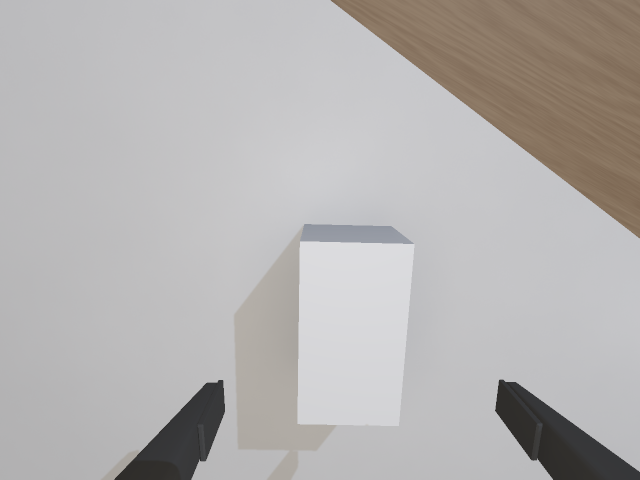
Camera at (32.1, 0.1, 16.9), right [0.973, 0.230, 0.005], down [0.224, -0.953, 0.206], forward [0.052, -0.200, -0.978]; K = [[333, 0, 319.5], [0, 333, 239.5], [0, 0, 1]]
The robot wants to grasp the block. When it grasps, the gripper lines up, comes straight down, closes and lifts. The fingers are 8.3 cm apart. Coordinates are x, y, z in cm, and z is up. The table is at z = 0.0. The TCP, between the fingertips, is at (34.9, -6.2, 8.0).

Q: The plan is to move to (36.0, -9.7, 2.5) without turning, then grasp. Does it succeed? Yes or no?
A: Yes
